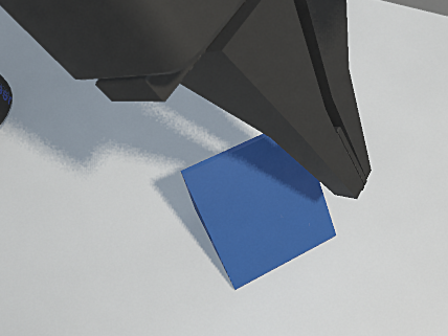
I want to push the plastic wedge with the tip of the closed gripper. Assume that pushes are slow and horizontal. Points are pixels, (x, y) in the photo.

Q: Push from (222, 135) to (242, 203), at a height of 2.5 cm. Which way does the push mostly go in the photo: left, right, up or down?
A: down

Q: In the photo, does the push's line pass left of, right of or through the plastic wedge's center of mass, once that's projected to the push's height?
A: Left of it

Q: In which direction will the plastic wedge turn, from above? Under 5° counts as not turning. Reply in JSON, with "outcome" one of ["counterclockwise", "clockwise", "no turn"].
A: {"outcome": "counterclockwise"}
